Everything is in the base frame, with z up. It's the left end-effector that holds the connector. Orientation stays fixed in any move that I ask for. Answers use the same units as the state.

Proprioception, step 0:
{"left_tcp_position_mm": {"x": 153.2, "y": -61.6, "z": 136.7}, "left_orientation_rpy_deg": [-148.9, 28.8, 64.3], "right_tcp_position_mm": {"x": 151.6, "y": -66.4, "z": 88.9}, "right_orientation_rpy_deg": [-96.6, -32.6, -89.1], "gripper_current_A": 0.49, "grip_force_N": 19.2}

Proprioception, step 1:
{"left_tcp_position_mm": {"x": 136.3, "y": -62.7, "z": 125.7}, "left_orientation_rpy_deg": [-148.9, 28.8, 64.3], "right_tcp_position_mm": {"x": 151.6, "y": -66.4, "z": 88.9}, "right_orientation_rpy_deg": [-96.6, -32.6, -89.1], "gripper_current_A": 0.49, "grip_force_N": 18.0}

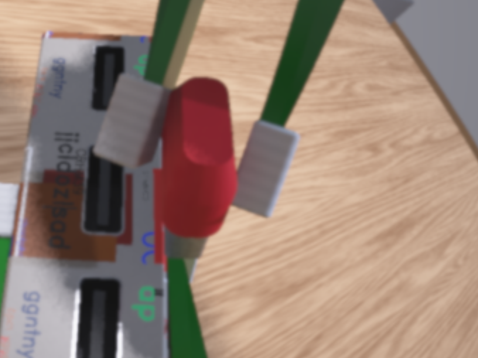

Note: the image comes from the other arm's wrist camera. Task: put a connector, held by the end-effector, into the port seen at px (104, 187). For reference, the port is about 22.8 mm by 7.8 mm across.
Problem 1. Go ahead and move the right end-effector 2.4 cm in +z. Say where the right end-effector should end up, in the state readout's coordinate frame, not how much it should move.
{"x": 151.6, "y": -66.4, "z": 112.9}

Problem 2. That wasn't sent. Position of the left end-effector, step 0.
{"x": 153.2, "y": -61.6, "z": 136.7}
